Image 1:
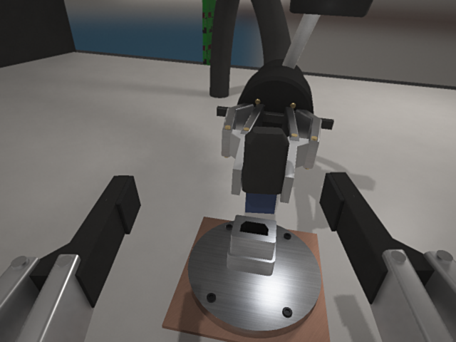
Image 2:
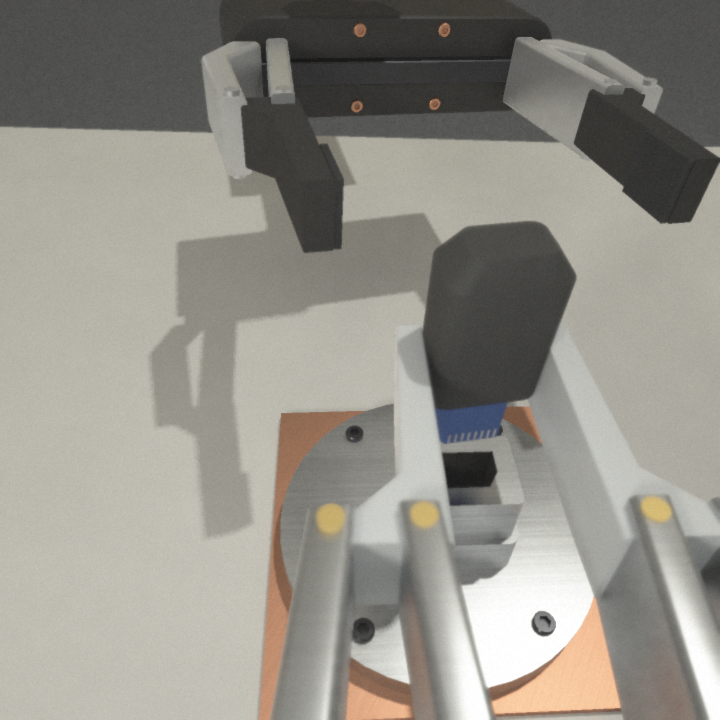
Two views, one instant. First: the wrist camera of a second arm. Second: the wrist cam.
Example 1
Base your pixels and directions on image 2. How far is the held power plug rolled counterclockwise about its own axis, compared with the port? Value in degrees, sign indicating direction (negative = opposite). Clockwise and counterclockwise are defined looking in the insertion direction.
7.8
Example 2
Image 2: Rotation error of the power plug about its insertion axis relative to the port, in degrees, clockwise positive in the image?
-7.8
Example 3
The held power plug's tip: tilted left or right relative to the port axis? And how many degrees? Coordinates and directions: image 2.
Left, 1.5 deg
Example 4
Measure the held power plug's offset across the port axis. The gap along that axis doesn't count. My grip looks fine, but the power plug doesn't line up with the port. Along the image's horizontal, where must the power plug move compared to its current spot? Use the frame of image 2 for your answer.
To the right of it.
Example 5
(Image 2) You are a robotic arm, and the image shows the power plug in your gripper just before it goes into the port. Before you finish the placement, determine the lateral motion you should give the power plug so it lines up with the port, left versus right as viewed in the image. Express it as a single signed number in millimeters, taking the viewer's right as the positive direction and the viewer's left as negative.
+2 mm
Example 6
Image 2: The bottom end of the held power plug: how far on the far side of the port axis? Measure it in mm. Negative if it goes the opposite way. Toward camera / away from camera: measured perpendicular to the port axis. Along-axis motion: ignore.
0
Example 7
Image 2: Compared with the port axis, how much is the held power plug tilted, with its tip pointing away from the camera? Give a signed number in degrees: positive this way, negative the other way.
2.3
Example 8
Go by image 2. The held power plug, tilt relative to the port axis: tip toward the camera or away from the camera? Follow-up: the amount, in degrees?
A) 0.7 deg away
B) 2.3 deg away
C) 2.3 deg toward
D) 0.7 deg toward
B
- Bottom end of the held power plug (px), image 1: (259, 208)
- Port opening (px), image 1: (254, 227)
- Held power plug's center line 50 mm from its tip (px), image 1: (266, 143)
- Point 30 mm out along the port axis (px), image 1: (258, 195)
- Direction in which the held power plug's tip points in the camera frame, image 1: [-0.03, 0.87, 0.49]
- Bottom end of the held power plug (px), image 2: (463, 423)
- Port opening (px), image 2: (460, 469)
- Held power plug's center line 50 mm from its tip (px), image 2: (501, 274)
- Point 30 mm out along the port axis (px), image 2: (476, 400)
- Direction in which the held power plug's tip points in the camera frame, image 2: [-0.02, 0.68, 0.73]
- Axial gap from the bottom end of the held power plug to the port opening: 20 mm
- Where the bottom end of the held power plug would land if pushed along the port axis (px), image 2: (454, 467)
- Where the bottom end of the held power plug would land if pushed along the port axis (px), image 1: (256, 229)
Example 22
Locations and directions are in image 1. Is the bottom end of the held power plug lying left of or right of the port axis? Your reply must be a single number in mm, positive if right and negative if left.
2
